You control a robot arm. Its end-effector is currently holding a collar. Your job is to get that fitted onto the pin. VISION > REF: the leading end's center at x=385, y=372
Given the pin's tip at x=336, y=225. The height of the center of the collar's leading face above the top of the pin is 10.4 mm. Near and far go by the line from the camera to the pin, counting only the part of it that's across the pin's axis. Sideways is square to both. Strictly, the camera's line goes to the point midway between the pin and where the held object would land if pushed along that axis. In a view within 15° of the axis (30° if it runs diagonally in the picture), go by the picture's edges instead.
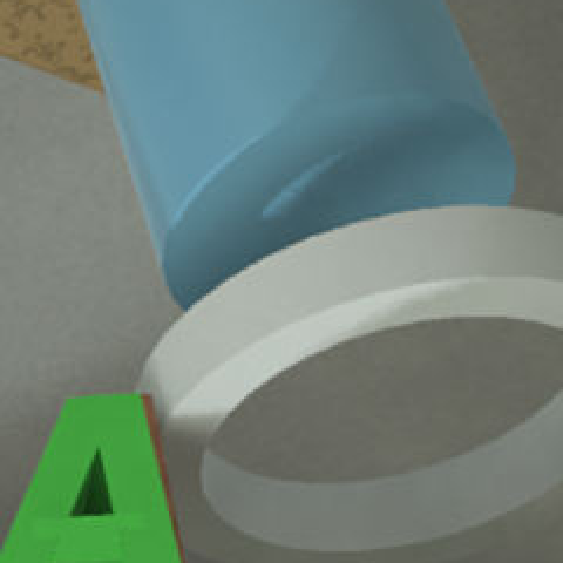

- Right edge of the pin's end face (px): x=513, y=155
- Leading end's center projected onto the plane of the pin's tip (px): x=333, y=234

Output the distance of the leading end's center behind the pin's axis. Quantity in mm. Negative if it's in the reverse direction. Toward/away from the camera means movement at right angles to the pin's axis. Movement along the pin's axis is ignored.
+1

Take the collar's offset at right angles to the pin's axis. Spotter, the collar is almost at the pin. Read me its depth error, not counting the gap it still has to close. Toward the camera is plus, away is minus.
-1 mm

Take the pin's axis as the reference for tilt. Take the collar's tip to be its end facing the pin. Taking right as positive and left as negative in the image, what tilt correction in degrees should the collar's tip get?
-4°
